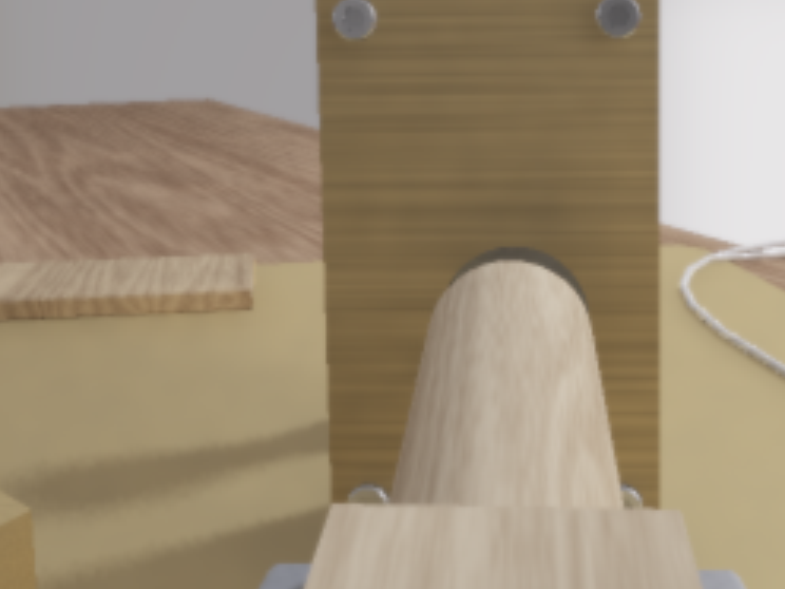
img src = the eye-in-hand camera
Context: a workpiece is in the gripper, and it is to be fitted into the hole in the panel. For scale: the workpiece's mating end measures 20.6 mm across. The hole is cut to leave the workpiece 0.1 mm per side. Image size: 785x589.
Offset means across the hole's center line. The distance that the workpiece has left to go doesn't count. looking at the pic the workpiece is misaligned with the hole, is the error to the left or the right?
to the right
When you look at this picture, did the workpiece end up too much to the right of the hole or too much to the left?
right
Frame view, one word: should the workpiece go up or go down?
down
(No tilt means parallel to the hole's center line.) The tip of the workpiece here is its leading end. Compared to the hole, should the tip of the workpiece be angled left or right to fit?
Right.
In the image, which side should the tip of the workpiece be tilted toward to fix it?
Right
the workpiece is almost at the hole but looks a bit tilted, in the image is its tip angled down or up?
its tip is angled up.
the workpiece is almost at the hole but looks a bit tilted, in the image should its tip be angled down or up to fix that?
its tip should be angled down.
